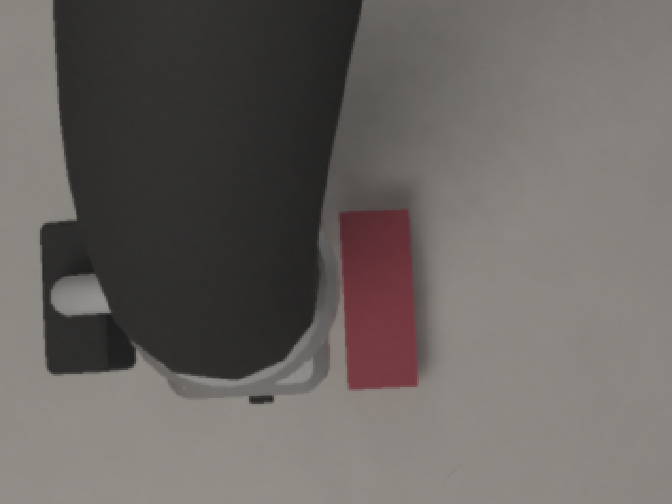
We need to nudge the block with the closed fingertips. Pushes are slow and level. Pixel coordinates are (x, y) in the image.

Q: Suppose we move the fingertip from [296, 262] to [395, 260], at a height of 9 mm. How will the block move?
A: It slides, and turns clockwise by about 30° (seen from above).
